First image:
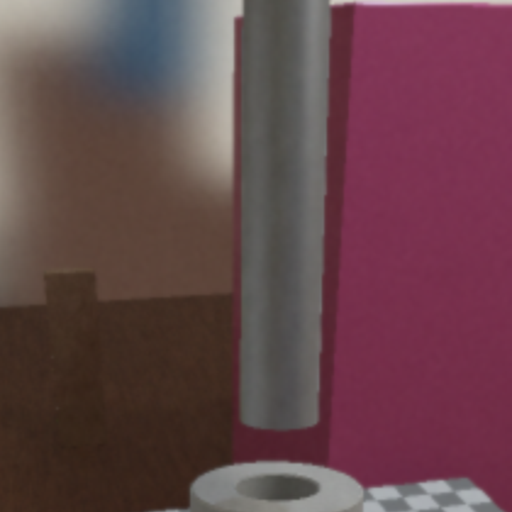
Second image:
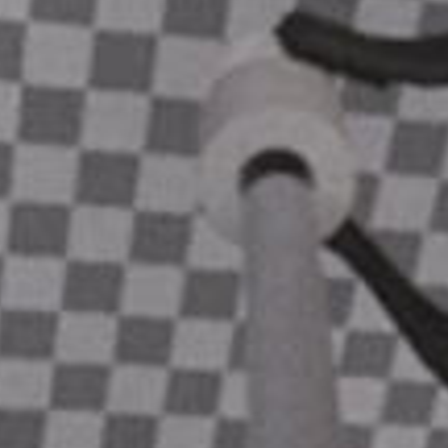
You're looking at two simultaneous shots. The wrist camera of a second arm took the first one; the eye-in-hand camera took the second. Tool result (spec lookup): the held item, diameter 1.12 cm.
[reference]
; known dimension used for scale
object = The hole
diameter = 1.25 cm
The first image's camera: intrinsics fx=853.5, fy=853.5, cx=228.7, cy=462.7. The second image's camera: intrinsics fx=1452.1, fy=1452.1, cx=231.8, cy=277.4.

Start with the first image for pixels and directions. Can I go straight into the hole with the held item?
Yes. It's lined up and straight, so guide it straight in.
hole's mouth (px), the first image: (276, 486)
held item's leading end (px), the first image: (279, 420)
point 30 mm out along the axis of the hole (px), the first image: (280, 279)
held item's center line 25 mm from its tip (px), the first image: (282, 241)
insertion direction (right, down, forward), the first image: [0.00, 0.96, 0.29]
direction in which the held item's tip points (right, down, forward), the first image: [0.00, 0.96, 0.29]
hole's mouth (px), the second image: (276, 184)
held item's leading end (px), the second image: (278, 208)
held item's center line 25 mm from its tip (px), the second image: (283, 281)
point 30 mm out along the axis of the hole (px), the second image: (282, 266)
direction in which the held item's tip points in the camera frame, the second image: [0.00, -0.45, 0.89]
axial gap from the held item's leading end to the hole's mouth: 10 mm
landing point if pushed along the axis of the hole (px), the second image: (276, 183)
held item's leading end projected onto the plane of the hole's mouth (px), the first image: (277, 486)
